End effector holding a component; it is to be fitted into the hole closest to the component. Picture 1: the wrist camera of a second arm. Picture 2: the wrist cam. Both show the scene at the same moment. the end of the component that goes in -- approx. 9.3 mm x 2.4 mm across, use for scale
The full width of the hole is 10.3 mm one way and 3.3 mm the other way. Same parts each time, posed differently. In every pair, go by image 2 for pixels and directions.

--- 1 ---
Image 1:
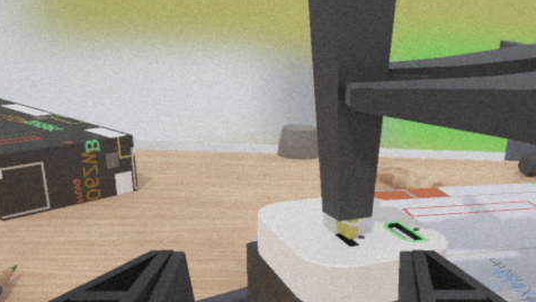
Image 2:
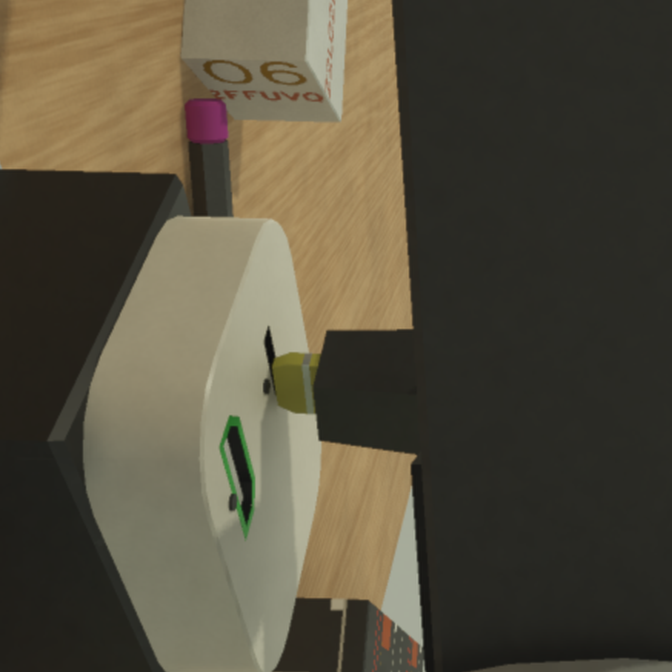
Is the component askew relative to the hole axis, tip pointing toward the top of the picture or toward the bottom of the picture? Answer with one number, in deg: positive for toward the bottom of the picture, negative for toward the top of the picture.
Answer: -2.5

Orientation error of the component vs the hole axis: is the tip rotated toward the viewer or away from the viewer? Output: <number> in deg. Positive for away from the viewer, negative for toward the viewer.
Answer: -2.4

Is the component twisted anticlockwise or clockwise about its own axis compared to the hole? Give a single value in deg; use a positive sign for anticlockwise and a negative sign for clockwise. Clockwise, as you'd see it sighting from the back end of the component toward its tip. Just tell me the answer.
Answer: 1.2
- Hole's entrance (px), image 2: [272, 361]

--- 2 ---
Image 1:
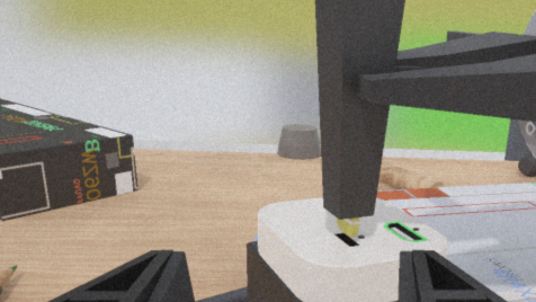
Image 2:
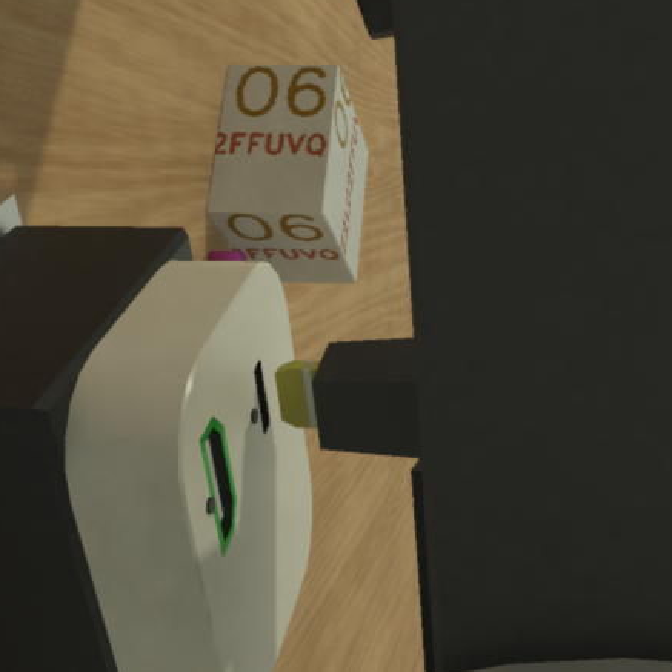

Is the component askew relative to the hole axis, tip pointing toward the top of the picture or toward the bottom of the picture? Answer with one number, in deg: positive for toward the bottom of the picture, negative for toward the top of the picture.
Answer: -0.1

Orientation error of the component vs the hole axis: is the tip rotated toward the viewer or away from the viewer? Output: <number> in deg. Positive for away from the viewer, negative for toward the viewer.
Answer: 0.1

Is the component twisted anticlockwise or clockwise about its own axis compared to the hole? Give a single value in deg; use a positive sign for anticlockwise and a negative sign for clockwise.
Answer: 0.0
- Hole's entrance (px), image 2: [262, 397]

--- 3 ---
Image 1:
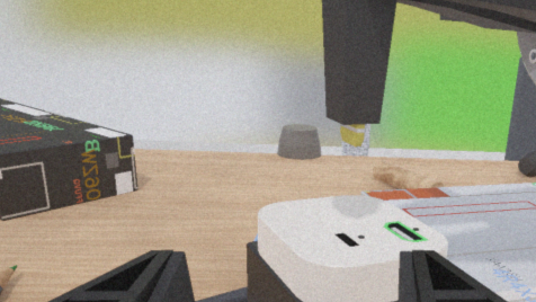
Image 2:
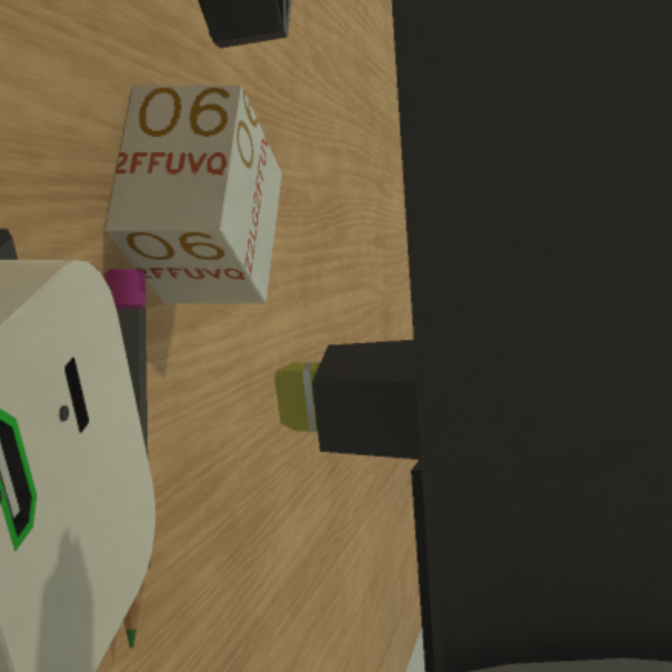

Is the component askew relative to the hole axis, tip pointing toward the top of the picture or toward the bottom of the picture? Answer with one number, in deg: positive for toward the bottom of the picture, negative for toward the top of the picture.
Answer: 0.0

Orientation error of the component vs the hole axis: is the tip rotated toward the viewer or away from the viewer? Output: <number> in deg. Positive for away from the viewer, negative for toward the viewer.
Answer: 0.0

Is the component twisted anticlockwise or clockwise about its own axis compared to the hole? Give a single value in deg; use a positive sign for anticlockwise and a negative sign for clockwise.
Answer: 0.0
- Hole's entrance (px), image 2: [77, 395]

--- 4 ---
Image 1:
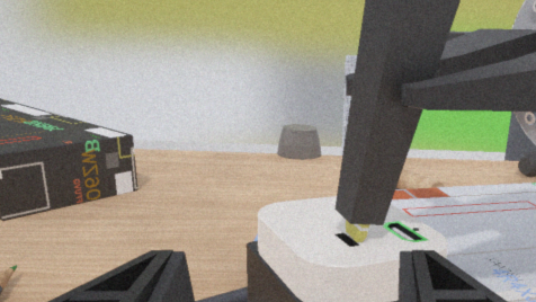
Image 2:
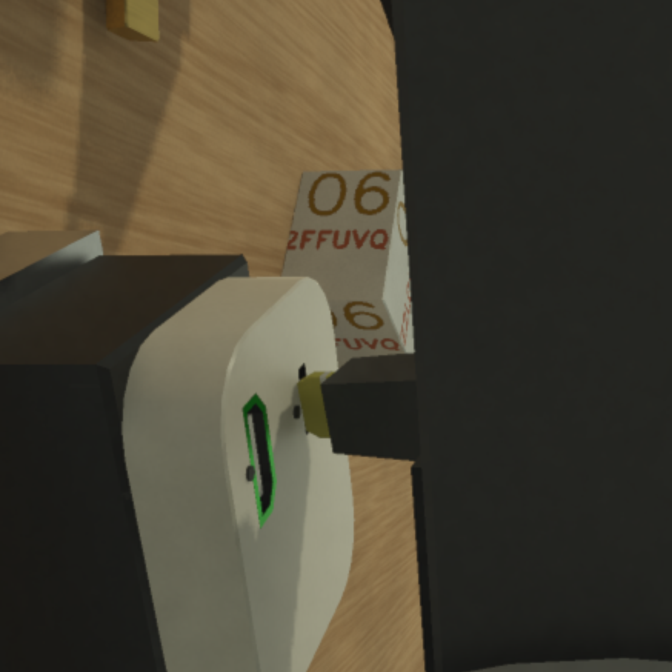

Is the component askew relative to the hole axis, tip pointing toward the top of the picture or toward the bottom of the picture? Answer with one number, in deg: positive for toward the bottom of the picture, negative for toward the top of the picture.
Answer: 0.3

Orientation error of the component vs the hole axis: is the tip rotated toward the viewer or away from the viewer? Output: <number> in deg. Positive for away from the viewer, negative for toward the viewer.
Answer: 9.8

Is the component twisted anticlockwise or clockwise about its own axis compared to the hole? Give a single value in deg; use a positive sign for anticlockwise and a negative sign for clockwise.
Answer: -1.2
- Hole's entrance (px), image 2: [305, 399]

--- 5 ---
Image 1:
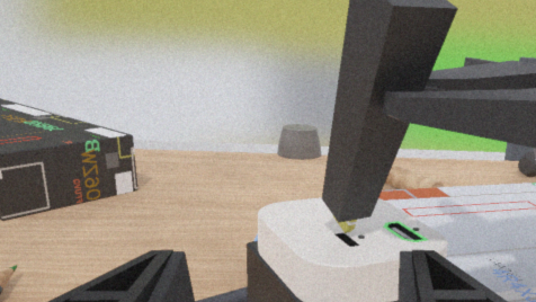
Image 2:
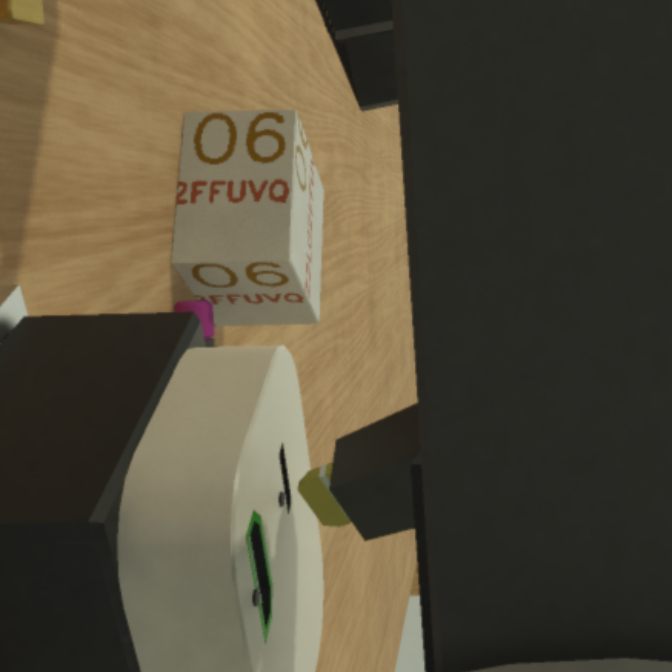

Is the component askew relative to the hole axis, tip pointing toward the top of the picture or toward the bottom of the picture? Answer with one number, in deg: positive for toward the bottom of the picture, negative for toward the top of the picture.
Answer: 16.7

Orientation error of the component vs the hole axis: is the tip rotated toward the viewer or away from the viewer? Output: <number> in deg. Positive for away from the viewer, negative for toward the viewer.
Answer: 13.8

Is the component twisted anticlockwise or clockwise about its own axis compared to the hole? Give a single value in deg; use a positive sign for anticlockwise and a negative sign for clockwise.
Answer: 4.6
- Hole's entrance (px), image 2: [285, 478]

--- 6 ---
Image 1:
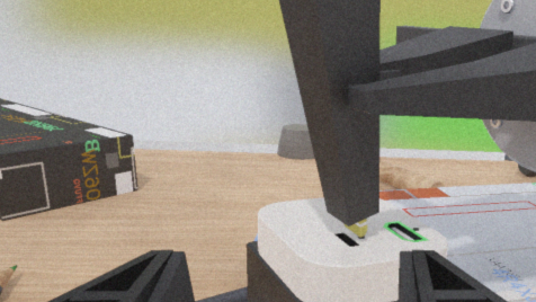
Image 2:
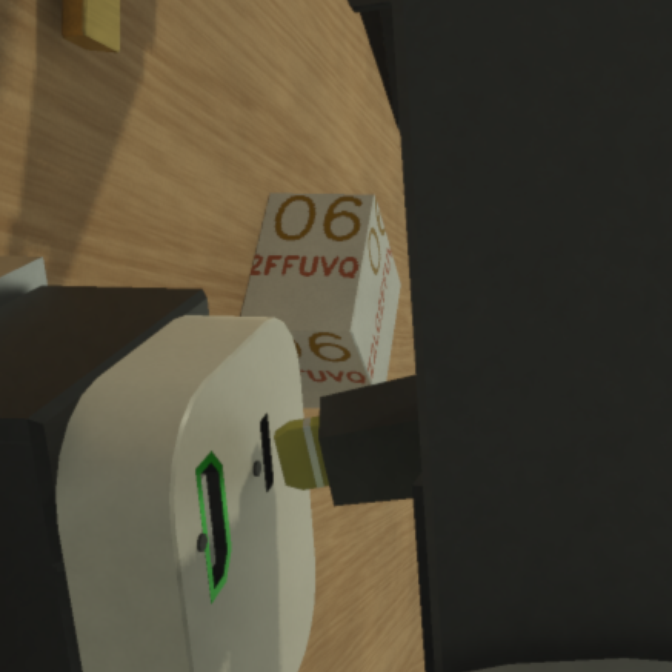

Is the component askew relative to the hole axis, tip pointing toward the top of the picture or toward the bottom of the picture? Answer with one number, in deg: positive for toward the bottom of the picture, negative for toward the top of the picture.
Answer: 11.7

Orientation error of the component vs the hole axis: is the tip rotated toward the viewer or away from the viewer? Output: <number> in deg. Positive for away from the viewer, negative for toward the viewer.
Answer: -8.7

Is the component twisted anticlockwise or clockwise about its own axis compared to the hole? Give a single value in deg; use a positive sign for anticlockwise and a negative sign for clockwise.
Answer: 8.4
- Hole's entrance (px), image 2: [267, 453]
